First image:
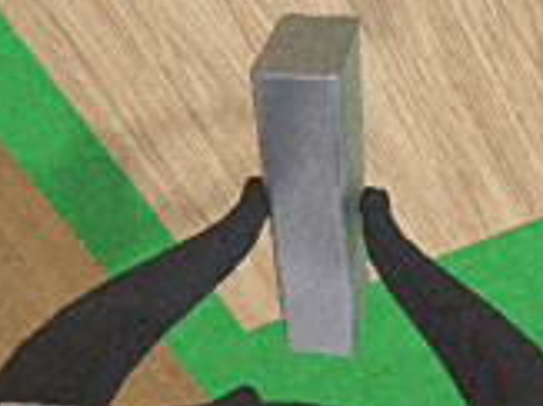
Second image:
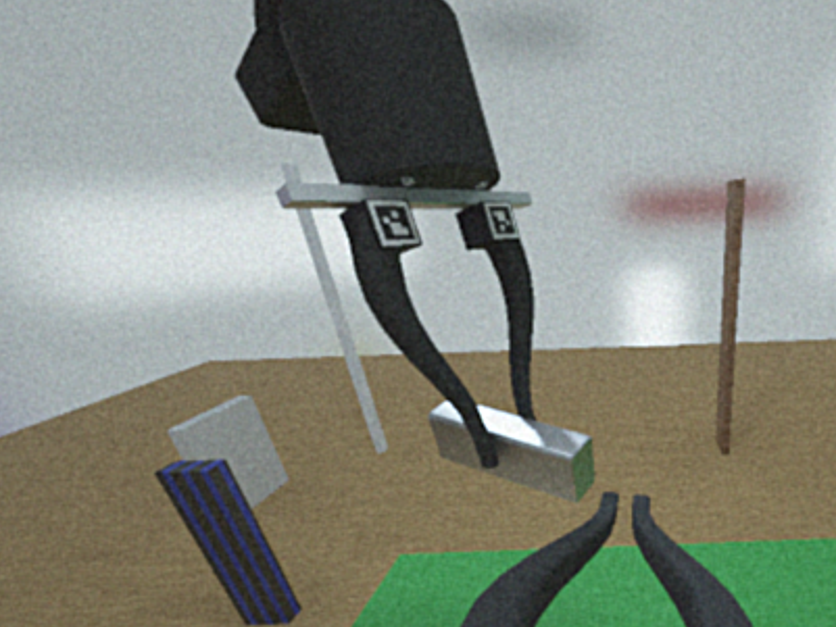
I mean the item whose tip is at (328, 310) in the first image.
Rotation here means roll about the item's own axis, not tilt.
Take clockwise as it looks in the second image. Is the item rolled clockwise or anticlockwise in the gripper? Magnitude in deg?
8° anticlockwise
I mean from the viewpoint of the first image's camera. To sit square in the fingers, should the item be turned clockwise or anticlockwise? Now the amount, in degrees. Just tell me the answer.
8° anticlockwise
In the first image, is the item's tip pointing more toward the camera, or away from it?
Away
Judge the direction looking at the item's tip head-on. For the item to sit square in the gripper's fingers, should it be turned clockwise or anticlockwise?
Clockwise
